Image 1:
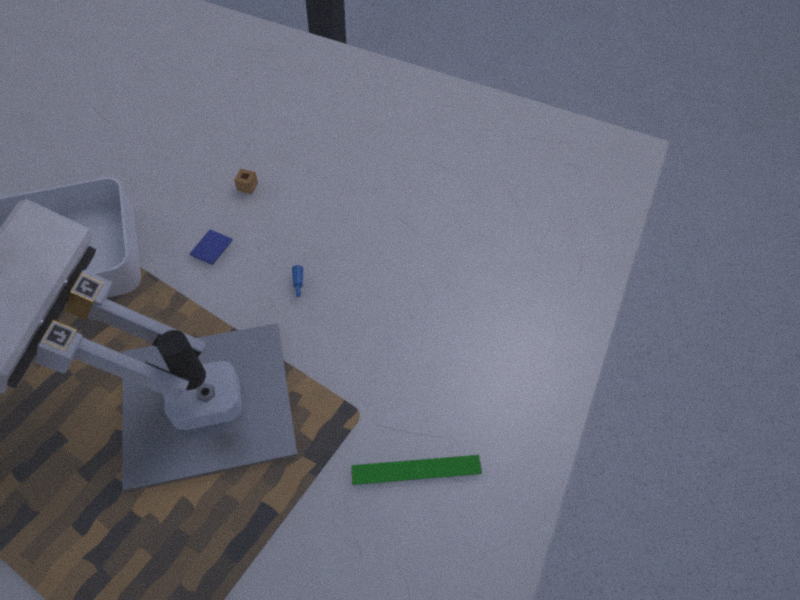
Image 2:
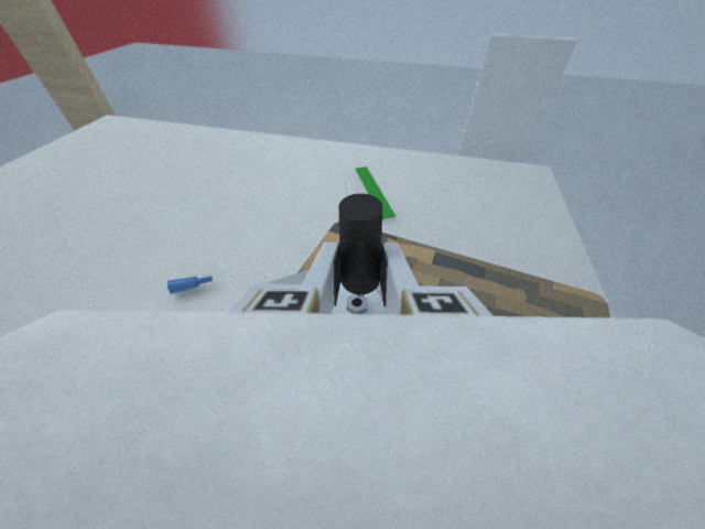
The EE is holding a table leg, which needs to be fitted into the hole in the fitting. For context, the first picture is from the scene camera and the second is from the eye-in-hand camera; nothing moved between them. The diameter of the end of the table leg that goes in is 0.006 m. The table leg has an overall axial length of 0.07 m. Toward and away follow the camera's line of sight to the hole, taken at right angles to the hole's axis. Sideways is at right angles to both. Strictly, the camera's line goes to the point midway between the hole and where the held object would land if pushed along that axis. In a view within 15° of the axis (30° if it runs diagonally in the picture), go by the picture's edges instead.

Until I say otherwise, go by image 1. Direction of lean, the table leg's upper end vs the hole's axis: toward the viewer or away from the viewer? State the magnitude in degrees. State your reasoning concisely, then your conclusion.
Lower end at x=195, y=385
50 mm back along its center line: x=179, y=355
If it were straight, that would be at x=179, y=356
The difference has a component of 1.0 px away from the viewer
At about 1.13 px/mm, that's 1.0 / 1.13 = 0.9 mm
Its upper end leans asin(0.9 / 50) = 1° that way, so its lower end points toward the viewer
Answer: Away, 1°
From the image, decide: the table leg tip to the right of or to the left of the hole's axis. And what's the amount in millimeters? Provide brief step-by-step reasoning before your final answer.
Lower end at x=195, y=385, hole at x=204, y=391
Gap along the axis ≈ 14.6 mm
Pushed straight in, it lands at x=199, y=392
Its miss has a component of 5.1 px to the left
Scale that way ≈ 1.27 px/mm
Offset = 5.1 / 1.27 = 4.0 mm
Answer: Left, 4.0 mm
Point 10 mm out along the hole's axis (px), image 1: x=202, y=386
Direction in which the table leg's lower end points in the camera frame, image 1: [-0.02, 0.55, 0.83]
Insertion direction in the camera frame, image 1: [-0.02, 0.54, 0.84]
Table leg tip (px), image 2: x=360, y=293
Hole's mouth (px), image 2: x=357, y=301
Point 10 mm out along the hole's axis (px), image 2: x=357, y=293
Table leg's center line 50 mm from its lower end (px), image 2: x=360, y=237
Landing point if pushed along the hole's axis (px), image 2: x=360, y=306
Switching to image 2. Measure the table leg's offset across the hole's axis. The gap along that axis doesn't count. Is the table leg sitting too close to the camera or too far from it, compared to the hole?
Too close
